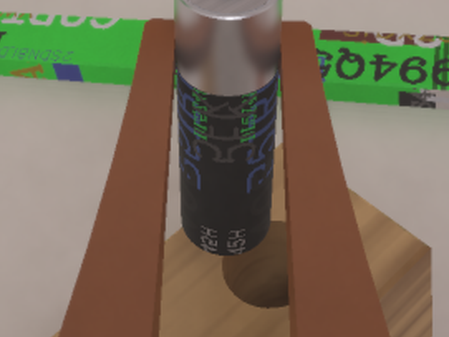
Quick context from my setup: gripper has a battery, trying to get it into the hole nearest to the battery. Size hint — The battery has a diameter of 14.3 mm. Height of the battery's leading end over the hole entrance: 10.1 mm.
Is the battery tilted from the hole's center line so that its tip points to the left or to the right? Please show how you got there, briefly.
Tip at (225, 218)
30 mm back along its center line: (227, 87)
If it were straight, that would be at (197, 90)
The difference has a component of 30.0 px to the right
At about 7.08 px/mm, that's 30.0 / 7.08 = 4.2 mm
Its back end leans asin(4.2 / 30) = 8° that way, so its tip points to the left
So: left
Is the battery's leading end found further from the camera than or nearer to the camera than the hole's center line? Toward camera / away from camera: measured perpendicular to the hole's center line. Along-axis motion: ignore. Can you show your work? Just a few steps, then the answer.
Tip at (225, 218), hole at (271, 262)
Gap along the axis ≈ 10.1 mm
Pushed straight in, it lands at (234, 255)
Its miss has a component of 14.6 px further from the camera
Scale that way ≈ 5.29 px/mm
Offset = 14.6 / 5.29 = 2.8 mm
So: further
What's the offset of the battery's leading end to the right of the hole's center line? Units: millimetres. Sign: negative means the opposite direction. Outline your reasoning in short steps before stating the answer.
Tip at (225, 218), hole at (271, 262)
Gap along the axis ≈ 10.1 mm
Pushed straight in, it lands at (234, 255)
Its miss has a component of 35.1 px to the left
Scale that way ≈ 6.06 px/mm
Offset = 35.1 / 6.06 = 5.8 mm
So: -5.8
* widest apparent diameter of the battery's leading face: 89 px
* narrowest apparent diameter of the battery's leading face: 74 px
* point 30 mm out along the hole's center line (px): (249, 143)
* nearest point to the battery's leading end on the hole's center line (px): (264, 225)
